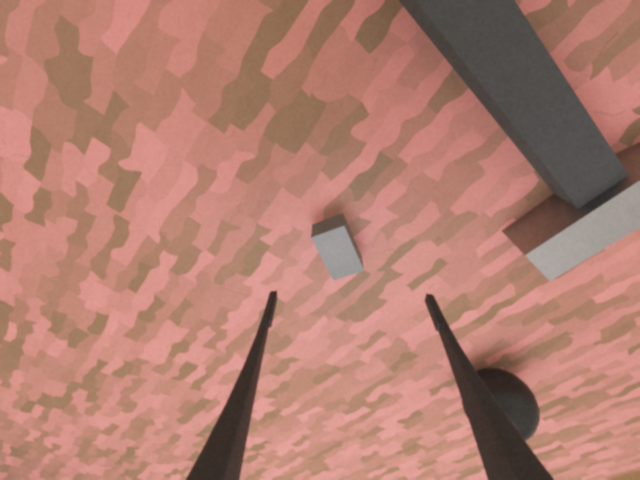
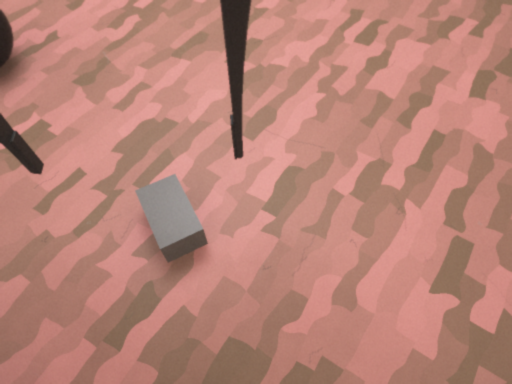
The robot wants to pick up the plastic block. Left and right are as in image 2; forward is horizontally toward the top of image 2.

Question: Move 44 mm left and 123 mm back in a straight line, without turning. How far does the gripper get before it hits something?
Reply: All the way
